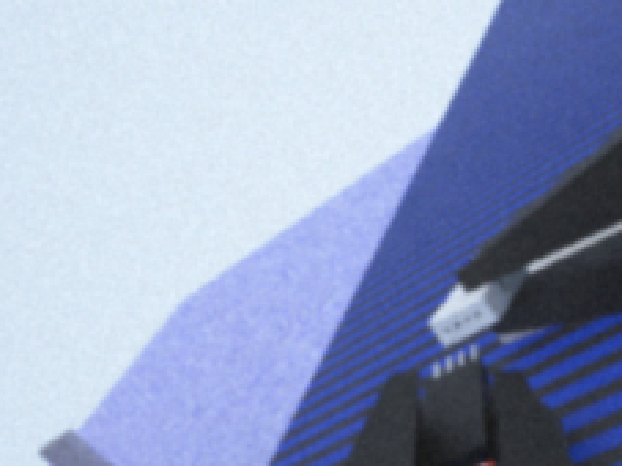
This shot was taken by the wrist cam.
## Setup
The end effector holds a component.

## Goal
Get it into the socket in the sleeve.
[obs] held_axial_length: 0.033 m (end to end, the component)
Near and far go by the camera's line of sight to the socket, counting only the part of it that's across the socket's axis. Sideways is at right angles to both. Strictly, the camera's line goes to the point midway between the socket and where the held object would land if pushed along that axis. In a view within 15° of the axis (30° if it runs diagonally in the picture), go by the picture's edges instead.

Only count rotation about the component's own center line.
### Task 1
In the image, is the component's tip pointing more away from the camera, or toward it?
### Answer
Away
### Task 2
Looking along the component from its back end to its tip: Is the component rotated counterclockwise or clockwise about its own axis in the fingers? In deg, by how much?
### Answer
28 degrees counterclockwise
